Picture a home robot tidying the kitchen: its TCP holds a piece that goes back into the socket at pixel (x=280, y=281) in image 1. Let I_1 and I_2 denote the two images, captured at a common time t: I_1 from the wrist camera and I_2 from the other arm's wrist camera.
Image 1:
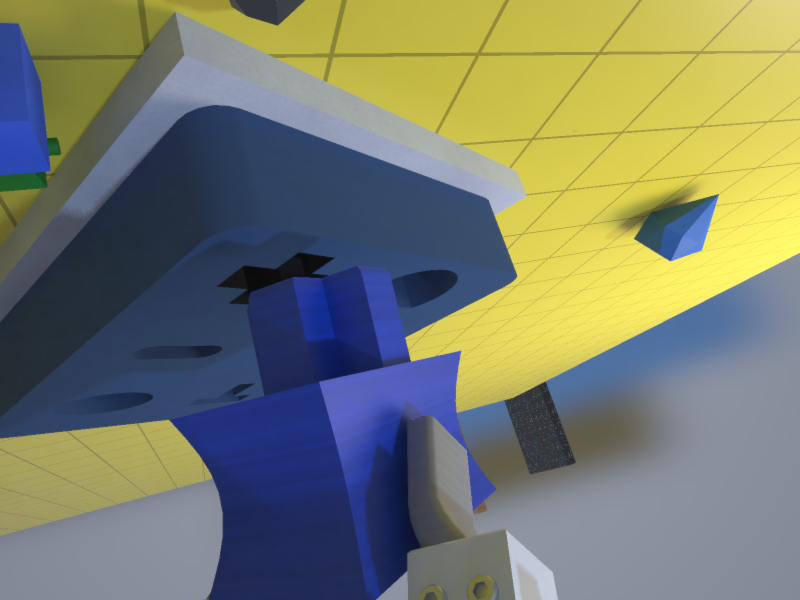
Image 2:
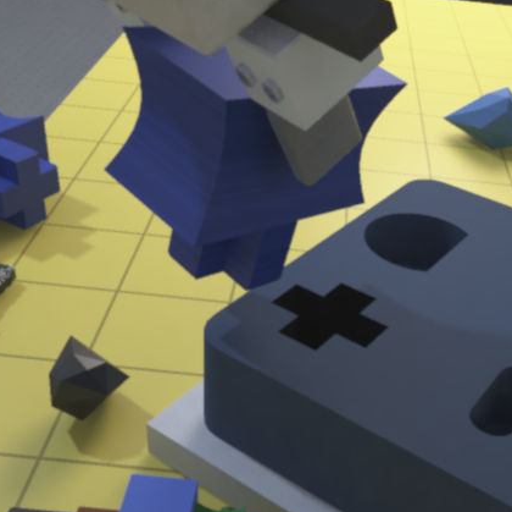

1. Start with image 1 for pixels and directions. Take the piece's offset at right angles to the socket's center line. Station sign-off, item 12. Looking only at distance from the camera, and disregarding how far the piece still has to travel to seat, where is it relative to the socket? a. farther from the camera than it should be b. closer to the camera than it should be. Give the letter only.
b
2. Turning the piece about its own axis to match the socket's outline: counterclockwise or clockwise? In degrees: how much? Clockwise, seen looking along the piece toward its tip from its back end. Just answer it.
counterclockwise, 10°
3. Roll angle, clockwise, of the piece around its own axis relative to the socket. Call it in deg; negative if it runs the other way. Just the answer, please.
10
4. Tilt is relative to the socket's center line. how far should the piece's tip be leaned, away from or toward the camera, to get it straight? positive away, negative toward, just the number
+11°
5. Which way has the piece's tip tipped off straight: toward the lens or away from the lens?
Toward the lens, by 11°.
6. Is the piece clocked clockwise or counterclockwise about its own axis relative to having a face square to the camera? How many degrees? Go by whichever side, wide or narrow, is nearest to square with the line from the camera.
counterclockwise, 35°
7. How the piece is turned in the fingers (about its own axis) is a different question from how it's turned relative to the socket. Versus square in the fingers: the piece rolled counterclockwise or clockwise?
counterclockwise
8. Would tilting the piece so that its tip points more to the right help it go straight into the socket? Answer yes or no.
no
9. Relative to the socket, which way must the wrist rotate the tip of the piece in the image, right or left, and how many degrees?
Left, 2 degrees
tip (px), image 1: (316, 286)
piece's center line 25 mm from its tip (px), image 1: (341, 401)
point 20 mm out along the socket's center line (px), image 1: (297, 352)
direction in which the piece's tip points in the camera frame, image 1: [-0.24, -0.96, 0.13]
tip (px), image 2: (225, 255)
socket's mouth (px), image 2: (329, 314)
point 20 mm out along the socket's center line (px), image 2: (336, 252)
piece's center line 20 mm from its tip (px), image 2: (242, 189)
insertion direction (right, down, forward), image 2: [-0.09, 0.80, 0.60]
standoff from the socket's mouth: 14.3 mm
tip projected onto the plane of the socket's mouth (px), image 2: (225, 300)
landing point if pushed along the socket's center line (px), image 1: (300, 227)
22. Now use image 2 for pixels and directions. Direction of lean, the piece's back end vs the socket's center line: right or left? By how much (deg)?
right, 11°
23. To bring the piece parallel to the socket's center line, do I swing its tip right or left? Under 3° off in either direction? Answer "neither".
right
